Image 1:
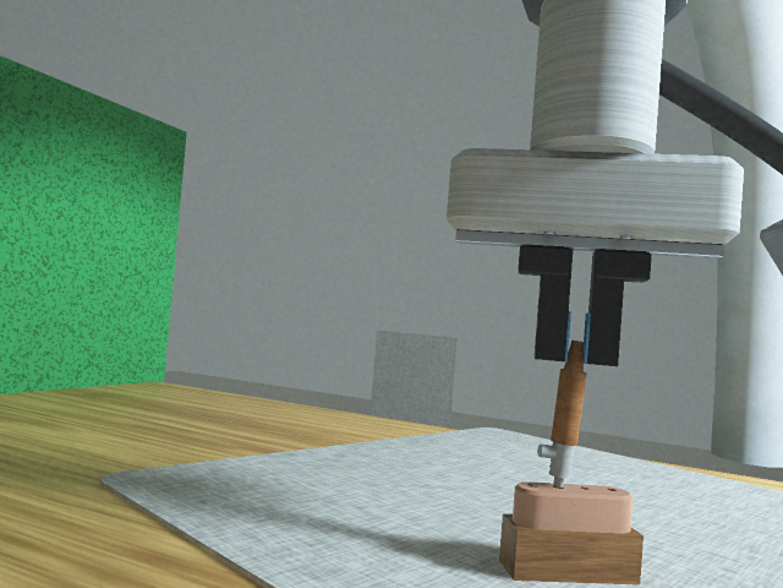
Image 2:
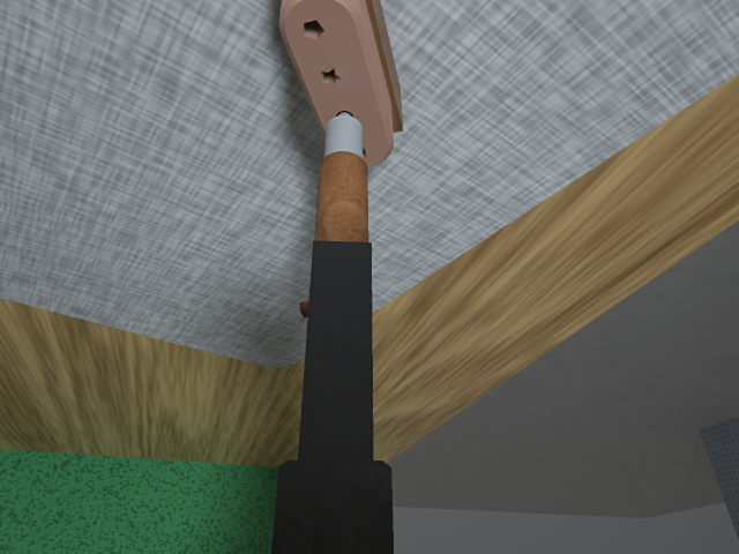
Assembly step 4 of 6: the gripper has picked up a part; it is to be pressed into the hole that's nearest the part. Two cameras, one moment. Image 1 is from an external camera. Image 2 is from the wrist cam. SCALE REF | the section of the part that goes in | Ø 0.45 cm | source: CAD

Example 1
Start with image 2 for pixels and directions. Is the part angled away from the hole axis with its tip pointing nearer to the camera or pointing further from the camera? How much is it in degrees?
3° further
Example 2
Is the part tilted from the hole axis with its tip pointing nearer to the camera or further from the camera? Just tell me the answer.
Further
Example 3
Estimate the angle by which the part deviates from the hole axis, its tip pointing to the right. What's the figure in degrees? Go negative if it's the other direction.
0
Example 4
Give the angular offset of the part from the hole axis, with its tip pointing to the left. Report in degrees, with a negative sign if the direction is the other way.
0
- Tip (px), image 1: [558, 486]
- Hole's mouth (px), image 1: [558, 487]
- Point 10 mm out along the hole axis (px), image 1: [559, 466]
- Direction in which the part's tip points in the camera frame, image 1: [-0.14, 0.99, -0.01]
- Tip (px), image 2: [344, 119]
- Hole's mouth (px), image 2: [344, 118]
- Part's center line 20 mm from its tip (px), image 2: [343, 167]
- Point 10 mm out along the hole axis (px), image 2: [344, 142]
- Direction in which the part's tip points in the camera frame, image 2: [-0.01, -0.80, 0.59]
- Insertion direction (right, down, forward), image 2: [-0.01, -0.84, 0.55]
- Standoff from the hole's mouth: 0.3 mm
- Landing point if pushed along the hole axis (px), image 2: [344, 118]
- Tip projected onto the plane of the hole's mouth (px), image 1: [558, 487]
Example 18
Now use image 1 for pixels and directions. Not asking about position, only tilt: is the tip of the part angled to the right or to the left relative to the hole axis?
Left
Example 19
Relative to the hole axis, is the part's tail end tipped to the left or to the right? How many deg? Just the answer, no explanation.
3° right
